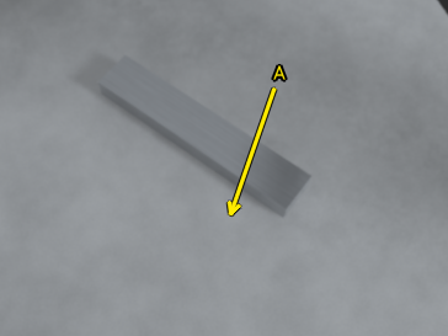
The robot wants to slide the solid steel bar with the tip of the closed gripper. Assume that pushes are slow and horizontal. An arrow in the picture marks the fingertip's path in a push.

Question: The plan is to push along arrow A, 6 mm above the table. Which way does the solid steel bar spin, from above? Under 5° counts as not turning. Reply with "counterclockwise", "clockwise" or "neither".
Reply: clockwise
